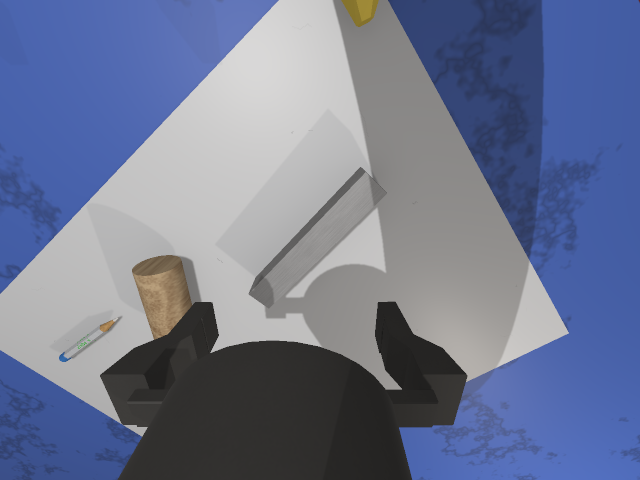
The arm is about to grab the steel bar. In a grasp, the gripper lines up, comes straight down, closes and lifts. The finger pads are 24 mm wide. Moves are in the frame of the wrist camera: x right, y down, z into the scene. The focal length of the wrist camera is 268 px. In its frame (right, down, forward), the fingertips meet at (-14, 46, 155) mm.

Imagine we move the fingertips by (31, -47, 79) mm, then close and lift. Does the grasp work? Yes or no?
No
